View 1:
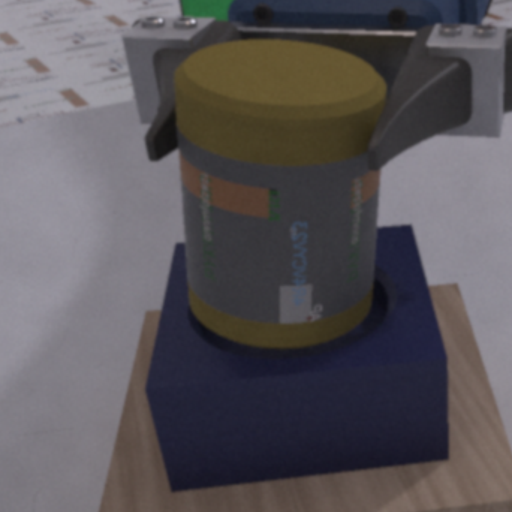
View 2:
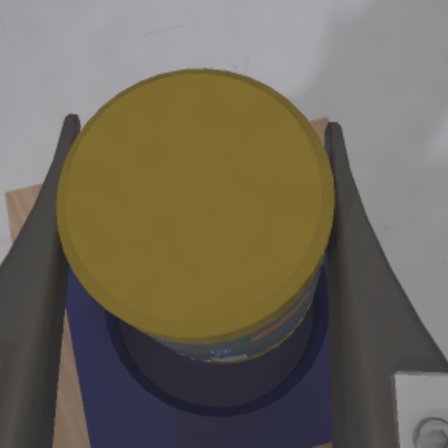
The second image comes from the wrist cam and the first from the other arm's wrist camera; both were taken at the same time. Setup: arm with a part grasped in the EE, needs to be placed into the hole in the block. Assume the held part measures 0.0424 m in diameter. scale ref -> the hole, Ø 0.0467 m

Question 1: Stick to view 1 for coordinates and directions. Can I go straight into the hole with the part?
Not yet. Swing the part's top 7° left and 2° away from the camera, pivoting on its bottom. Shift the part 2.8 mm right and 5.6 mm away from the camera. Then slide it straight in.
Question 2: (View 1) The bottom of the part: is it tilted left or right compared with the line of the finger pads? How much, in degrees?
7° left
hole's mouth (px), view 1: (293, 298)
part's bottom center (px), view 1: (282, 301)
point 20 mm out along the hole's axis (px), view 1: (284, 226)
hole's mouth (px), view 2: (216, 295)
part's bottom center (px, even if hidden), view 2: (221, 265)
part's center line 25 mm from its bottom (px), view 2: (210, 238)
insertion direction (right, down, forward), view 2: [0.01, 0.37, 0.93]
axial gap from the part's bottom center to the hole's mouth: 3.0 mm
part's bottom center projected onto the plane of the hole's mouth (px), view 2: (220, 267)
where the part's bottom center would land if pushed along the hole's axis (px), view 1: (283, 312)
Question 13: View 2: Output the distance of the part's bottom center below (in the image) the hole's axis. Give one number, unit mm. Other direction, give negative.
-6.2
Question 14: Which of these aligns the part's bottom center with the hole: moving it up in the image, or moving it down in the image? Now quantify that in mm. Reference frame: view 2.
6.2 mm down
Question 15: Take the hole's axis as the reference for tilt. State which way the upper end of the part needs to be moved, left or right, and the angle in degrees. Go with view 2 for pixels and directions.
Right, 7 degrees
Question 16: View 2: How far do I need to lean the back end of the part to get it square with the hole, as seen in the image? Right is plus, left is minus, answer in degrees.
7°
